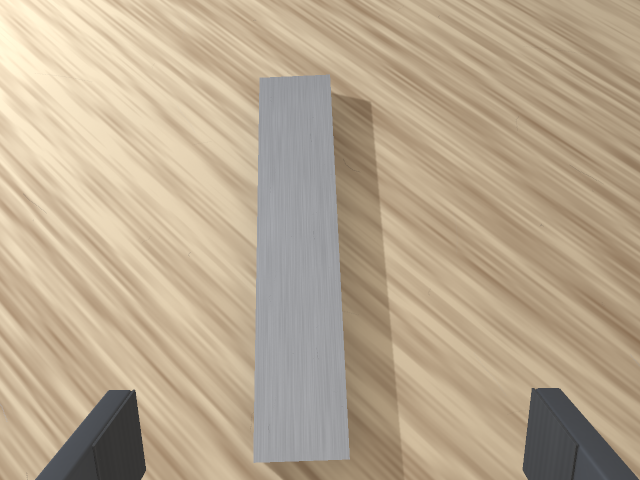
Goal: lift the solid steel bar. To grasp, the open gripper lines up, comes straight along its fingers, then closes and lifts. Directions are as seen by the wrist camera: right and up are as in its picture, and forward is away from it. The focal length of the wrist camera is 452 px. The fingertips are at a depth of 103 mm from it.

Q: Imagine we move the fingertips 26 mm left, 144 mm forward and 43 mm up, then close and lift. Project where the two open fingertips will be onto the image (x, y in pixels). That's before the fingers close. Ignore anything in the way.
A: [197, 241] and [357, 240]

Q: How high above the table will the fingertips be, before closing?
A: 10 mm

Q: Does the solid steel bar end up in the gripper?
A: Yes

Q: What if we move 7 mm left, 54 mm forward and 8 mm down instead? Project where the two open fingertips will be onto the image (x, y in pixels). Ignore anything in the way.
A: [181, 388] and [434, 387]
